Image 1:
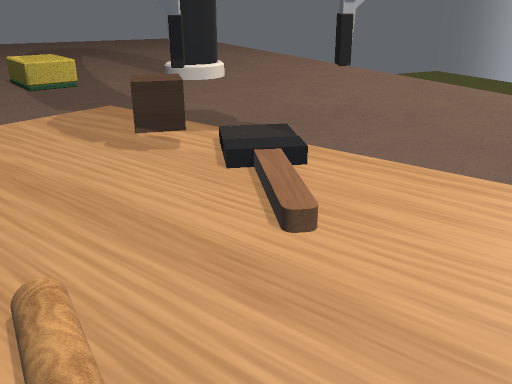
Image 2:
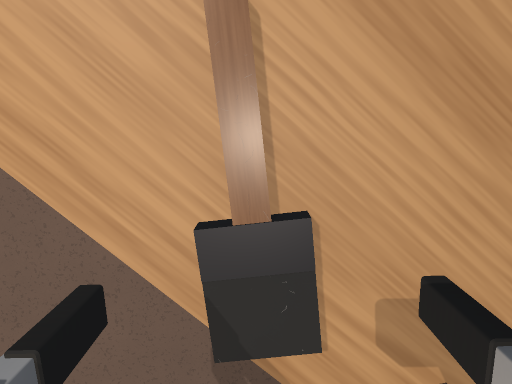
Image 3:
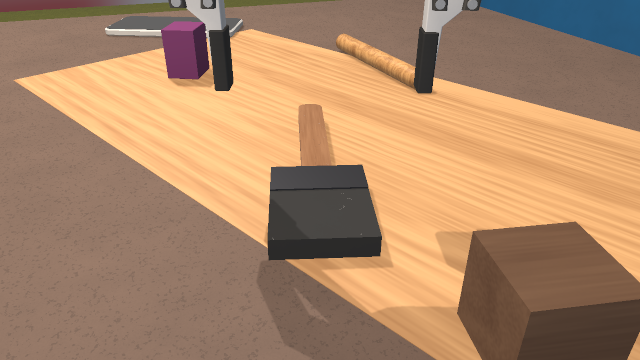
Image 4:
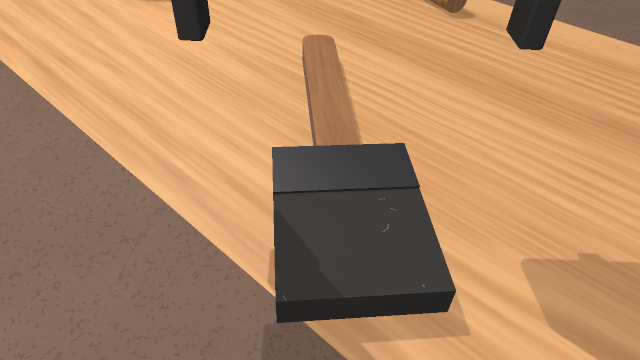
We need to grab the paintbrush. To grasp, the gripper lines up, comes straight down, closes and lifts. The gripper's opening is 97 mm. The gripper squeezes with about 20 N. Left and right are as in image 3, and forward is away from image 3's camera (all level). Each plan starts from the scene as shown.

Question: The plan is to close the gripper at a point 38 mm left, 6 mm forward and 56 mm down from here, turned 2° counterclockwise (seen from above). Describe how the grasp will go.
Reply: A finger hits the paintbrush on the way in.

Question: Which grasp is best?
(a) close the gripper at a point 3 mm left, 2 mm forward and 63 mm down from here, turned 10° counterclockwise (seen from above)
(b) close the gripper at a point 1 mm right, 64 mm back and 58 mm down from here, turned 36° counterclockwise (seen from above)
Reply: (a)
